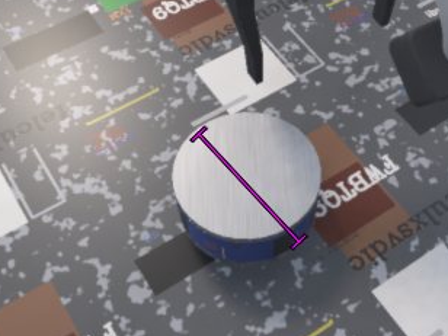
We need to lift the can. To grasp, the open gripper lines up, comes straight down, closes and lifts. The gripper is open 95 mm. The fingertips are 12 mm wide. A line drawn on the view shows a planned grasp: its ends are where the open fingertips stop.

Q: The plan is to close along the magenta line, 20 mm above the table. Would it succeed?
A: Yes.
